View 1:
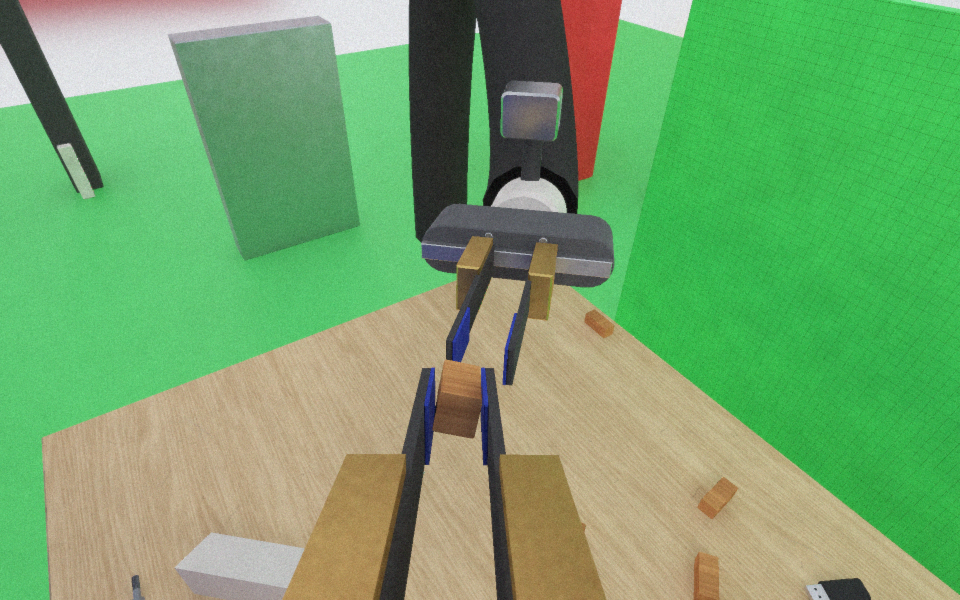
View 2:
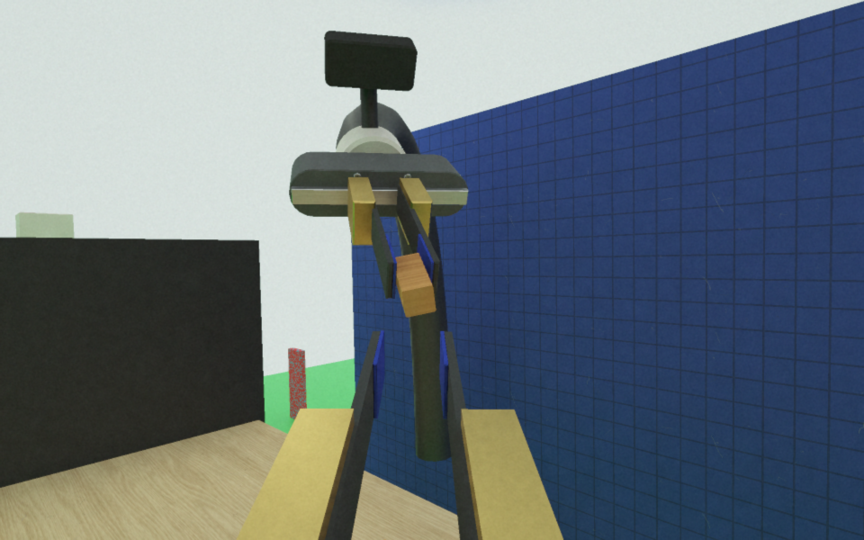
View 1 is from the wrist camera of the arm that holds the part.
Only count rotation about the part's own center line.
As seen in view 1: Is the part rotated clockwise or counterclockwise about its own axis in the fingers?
Clockwise
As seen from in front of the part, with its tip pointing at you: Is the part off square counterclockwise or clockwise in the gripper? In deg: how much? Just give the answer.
Counterclockwise, 11°
